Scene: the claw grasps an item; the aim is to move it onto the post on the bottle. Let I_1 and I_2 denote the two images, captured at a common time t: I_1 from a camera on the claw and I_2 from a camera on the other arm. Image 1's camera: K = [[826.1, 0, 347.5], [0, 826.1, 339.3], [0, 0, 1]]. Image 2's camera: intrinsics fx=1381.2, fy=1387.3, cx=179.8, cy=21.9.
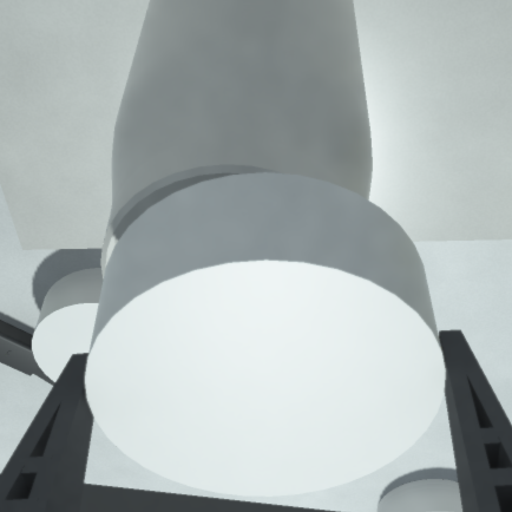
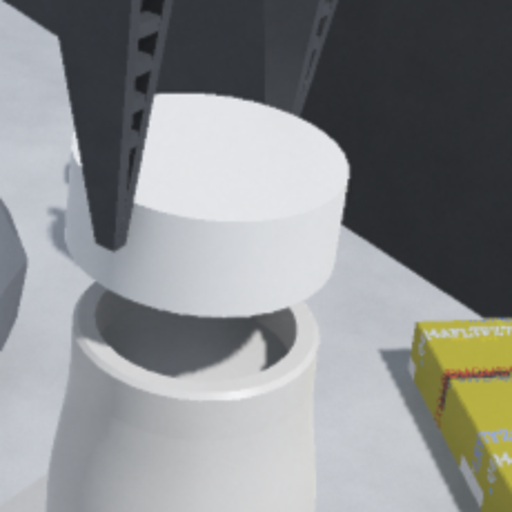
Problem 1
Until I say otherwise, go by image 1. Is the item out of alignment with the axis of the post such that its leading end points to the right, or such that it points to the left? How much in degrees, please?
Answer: 1.4 degrees left
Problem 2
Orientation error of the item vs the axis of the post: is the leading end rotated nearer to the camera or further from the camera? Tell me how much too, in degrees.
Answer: 0.7 degrees nearer
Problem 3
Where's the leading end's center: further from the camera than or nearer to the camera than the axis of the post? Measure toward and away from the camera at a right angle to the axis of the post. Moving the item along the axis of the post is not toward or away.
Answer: nearer
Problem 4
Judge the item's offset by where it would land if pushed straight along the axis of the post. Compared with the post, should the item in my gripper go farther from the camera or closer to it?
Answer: It should go farther from the camera.
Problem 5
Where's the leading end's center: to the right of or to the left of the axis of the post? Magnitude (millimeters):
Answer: 5.4 mm right
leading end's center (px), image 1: (268, 306)
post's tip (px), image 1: (237, 281)
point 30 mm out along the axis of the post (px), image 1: (228, 412)
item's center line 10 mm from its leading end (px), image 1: (268, 350)
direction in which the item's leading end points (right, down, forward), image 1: [-0.07, -0.72, 0.69]
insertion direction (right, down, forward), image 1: [-0.05, -0.71, 0.71]
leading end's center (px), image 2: (199, 241)
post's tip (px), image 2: (196, 319)
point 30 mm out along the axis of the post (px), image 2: (208, 178)
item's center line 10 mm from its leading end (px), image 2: (205, 195)
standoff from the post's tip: 12.2 mm
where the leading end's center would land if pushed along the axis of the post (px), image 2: (194, 296)
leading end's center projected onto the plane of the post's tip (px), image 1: (269, 258)
